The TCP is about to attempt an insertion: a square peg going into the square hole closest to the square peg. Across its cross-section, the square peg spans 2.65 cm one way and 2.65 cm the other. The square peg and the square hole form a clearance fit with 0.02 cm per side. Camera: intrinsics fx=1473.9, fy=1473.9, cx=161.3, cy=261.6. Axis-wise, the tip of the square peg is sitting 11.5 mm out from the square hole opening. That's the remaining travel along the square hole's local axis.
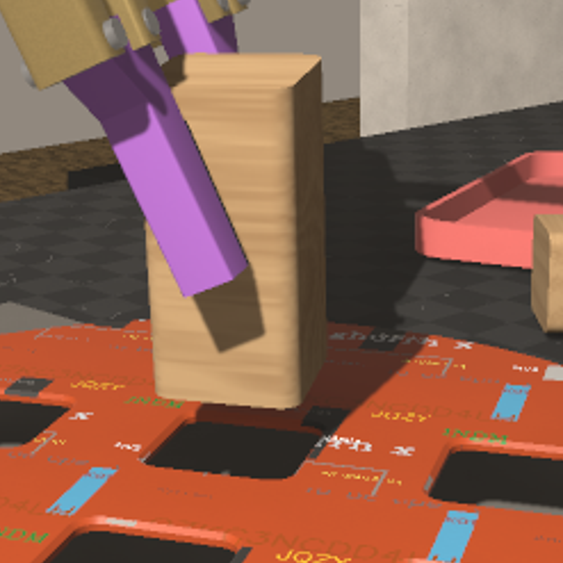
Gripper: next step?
Swing the square peg's top 5 degrees away from the viewer, pivoting on its tip. Turn it 2 degrees clockwise, as seen from its top. Shift the square peg 1.7 mm to the left and 4.7 mm toward the viewer. Then slide it straight in.
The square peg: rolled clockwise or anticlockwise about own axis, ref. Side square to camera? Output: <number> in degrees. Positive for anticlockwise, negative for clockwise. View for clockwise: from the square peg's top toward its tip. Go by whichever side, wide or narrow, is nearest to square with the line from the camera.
-16
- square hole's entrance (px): [234, 442]
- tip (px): [242, 372]
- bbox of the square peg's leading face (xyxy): [149, 339, 331, 410]
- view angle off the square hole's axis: 68 degrees
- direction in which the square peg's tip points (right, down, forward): [0.05, 0.94, 0.33]
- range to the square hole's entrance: 26.6 cm
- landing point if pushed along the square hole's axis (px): [244, 432]
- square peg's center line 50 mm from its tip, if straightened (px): [237, 96]
